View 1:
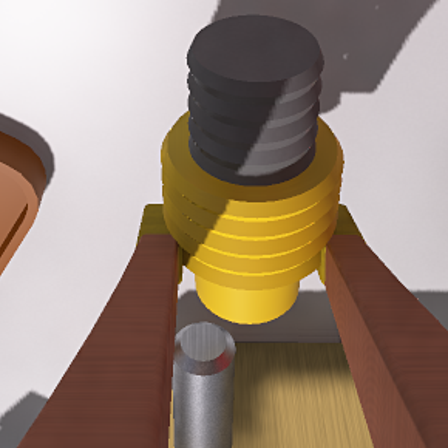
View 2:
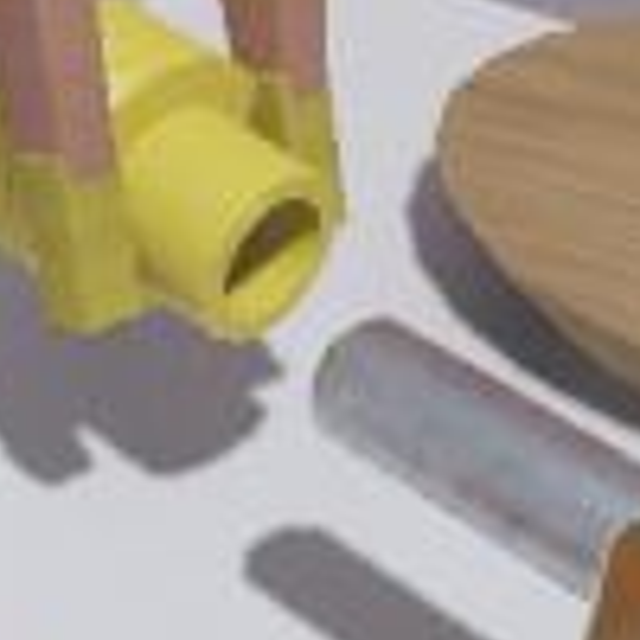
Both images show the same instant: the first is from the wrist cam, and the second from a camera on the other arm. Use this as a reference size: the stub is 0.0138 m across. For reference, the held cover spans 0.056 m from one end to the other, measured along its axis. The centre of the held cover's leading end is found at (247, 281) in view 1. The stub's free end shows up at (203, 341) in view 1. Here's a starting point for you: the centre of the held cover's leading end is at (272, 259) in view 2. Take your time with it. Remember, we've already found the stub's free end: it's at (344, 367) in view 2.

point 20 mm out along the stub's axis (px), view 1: (203, 274)
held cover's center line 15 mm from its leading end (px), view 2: (177, 197)
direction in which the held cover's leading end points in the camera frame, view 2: [0.67, 0.51, -0.54]
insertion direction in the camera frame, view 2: [0.67, 0.47, -0.58]
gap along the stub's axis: 1.9 cm
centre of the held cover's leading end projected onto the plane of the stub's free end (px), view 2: (401, 334)
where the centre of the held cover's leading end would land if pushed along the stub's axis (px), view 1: (244, 344)
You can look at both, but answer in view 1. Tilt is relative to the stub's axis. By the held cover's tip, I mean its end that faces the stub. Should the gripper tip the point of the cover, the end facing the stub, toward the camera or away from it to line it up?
Toward the camera
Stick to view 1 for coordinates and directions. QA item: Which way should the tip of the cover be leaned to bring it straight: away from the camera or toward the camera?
The tip should be leaned 3.0° toward the camera.
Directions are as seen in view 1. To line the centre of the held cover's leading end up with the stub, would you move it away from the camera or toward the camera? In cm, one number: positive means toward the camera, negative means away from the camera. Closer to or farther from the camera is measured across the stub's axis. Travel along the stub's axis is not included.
0.0
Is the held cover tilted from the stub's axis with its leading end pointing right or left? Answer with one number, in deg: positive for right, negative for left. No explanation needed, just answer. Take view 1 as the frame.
0.4
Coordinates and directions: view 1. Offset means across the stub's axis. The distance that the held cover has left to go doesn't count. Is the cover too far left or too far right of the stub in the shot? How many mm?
Right, 9 mm
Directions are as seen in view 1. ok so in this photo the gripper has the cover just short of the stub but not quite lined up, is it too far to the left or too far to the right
too far to the right
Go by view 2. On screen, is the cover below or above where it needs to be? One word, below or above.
above
